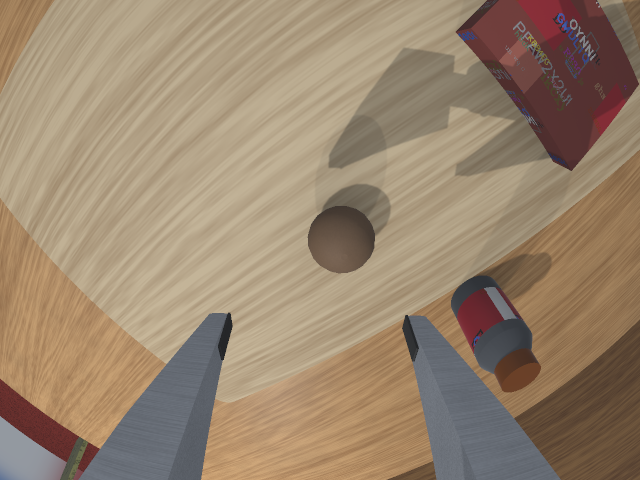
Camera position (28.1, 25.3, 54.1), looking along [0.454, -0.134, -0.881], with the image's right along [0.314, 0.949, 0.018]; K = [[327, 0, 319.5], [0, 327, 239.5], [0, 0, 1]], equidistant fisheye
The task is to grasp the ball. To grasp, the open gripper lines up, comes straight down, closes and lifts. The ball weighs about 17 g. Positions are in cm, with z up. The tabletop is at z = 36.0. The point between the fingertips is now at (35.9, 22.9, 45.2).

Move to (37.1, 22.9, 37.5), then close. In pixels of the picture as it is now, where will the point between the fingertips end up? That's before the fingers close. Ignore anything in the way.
(323, 246)

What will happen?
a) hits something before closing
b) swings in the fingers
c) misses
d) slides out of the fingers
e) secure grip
e

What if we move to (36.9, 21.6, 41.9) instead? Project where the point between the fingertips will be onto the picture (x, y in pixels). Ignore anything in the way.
(299, 294)

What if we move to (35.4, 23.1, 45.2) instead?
(318, 309)
